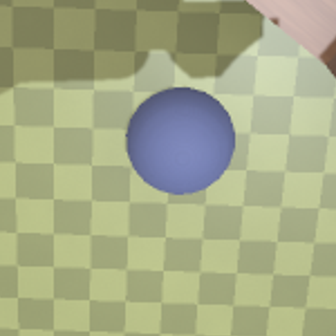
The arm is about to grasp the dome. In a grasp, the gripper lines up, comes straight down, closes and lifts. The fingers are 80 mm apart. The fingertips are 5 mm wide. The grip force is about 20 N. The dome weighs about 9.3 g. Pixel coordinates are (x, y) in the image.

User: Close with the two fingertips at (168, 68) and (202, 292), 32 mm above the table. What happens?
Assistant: The fingers miss it, and close on air.
